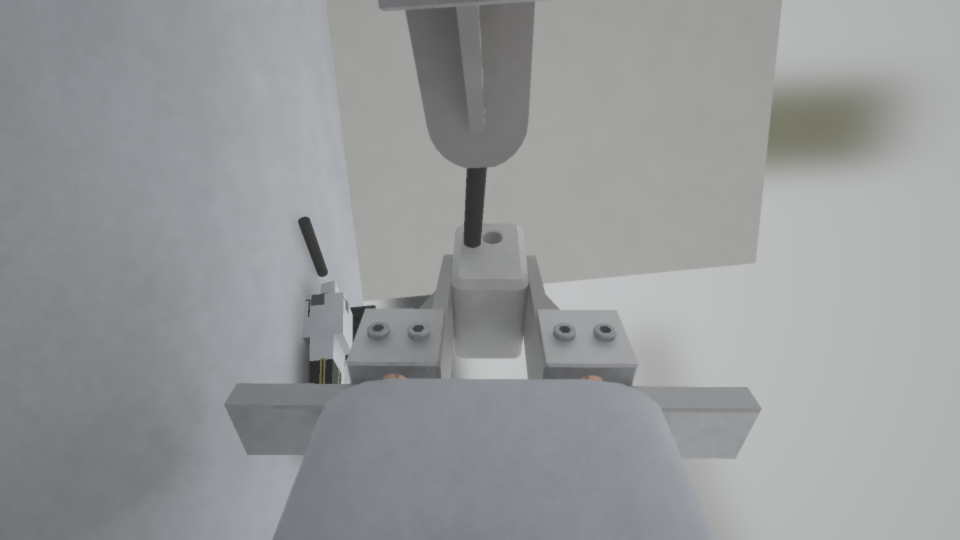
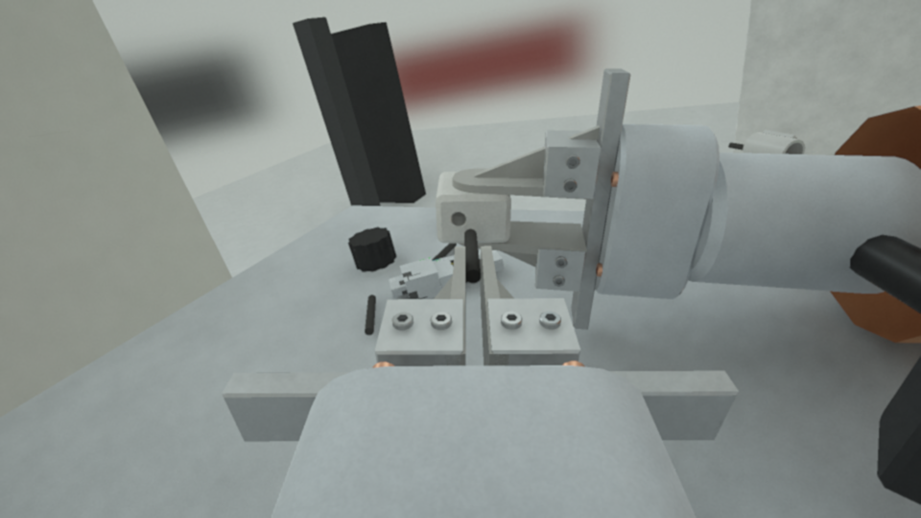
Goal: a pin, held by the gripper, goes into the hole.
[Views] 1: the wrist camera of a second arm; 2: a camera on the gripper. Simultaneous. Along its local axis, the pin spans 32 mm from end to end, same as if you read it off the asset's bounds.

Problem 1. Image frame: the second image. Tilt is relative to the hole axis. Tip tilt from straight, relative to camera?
3° away from the camera.
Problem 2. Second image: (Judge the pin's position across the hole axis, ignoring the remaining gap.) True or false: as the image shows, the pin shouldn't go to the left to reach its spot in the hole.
False
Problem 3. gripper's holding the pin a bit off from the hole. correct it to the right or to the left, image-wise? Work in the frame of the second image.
to the left
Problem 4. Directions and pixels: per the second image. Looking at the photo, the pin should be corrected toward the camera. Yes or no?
Yes
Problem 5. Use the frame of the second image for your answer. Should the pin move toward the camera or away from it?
toward
